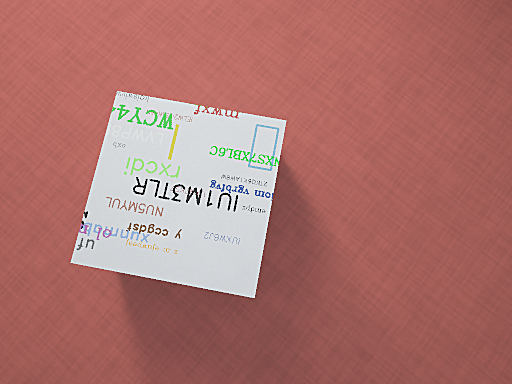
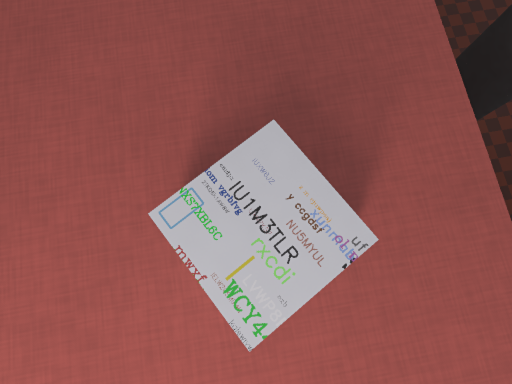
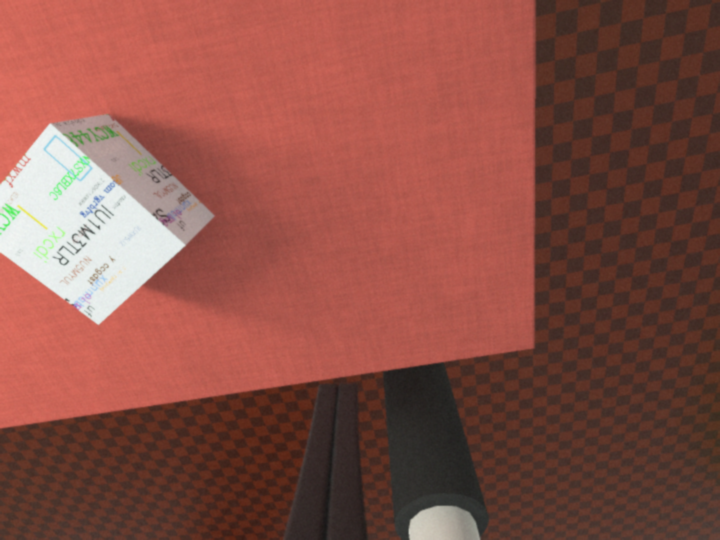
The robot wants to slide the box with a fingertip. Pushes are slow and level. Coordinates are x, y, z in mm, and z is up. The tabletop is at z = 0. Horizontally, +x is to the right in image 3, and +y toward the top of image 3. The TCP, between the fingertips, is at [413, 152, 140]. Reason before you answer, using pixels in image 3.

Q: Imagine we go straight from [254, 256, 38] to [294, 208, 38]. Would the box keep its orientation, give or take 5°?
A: Center of mass: [103, 220]
Path: [7, 69] to [119, 172]
Looking along the push, its line passes 40 mm left of the center of mass.
Pushing on the left turns it clockwise.
Answer: No.
